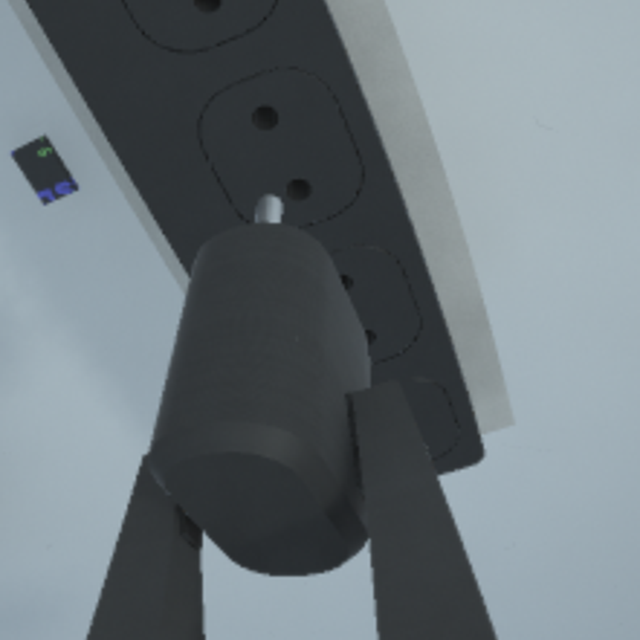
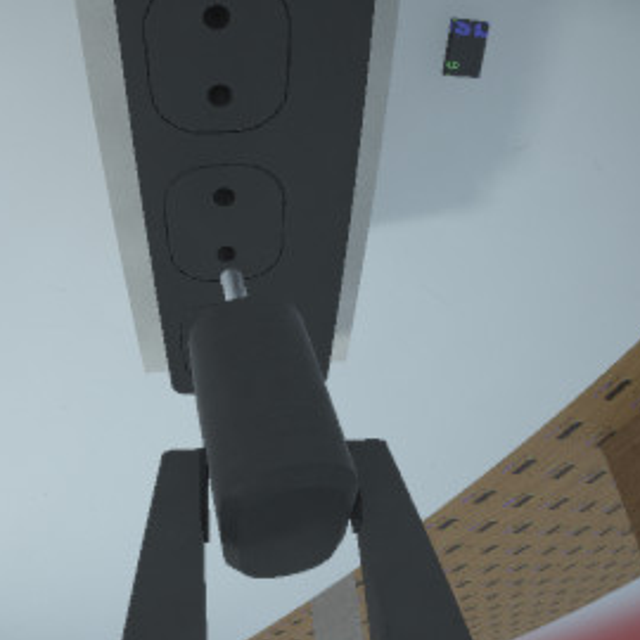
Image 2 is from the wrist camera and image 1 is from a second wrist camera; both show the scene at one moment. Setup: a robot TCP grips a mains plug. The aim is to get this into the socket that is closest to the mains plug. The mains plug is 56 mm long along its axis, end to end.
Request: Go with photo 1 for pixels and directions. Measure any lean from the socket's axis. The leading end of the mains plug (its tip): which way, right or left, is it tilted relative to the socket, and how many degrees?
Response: Right, 5°
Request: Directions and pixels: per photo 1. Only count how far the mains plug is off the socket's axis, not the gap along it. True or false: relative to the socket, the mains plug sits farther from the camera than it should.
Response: True
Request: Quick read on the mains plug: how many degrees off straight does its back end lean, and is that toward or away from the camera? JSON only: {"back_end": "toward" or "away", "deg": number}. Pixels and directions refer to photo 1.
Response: {"back_end": "away", "deg": 5}
